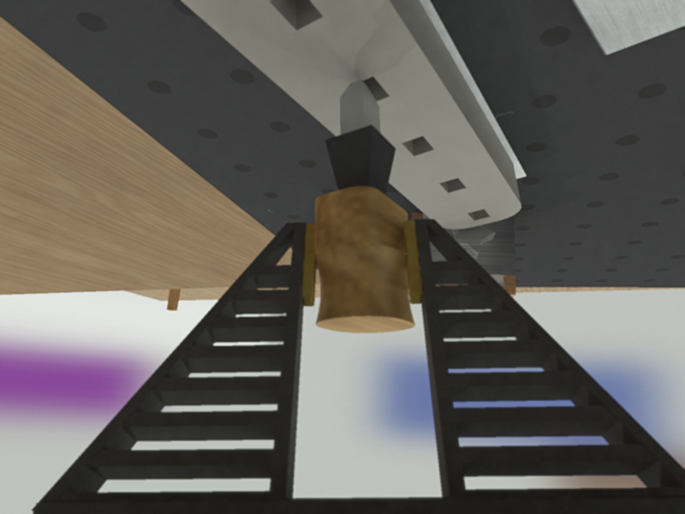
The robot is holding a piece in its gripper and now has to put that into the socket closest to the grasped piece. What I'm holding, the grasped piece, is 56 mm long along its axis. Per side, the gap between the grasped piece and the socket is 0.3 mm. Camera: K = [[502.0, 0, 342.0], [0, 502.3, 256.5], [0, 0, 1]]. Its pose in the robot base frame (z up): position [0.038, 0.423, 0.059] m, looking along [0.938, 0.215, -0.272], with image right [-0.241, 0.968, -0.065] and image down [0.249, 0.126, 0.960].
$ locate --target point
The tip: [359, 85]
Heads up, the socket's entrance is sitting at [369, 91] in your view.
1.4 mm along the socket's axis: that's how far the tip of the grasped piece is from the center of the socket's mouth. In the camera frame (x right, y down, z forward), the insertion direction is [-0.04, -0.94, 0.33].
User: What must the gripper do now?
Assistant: Swing the piece's rear end 2° right and 3° toward the camera, pivoting on its tip. Shift the piece 2.3 mm right and 4.5 mm away from the camera. Then push it straight in.
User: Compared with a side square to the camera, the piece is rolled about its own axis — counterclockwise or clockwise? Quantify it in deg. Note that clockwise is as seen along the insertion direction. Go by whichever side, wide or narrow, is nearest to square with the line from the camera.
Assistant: Counterclockwise, 28°
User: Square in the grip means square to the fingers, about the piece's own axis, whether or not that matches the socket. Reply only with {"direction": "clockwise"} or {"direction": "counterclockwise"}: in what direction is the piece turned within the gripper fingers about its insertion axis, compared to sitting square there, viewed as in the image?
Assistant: {"direction": "counterclockwise"}
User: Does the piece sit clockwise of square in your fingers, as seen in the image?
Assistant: No
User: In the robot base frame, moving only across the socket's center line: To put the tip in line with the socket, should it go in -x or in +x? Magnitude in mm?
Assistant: +x, 3.5 mm
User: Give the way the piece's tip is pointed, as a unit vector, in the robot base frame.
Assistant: [0.04, -0.07, -1.00]
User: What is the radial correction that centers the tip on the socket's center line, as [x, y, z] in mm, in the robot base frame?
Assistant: [3.5, 3.6, 0.0]
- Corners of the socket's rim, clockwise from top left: [348, 86], [373, 76], [389, 96], [366, 105]
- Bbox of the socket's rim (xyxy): [348, 76, 389, 105]
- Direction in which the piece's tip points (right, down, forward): [-0.01, -0.96, 0.29]
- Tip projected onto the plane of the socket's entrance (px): [359, 80]
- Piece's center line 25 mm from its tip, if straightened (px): [366, 181]
